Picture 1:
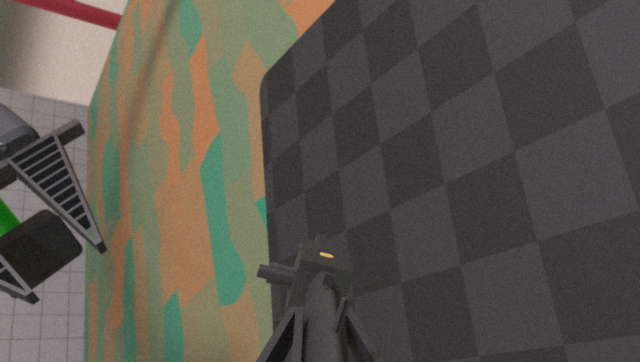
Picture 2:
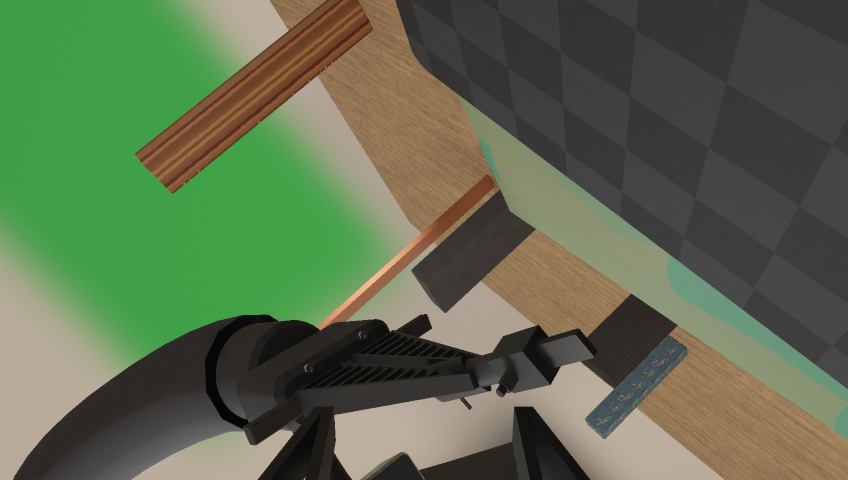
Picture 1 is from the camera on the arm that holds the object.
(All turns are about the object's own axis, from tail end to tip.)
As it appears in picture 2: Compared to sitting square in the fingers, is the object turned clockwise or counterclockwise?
Counterclockwise

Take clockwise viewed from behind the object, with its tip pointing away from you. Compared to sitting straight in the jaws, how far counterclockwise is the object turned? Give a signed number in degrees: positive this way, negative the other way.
-16
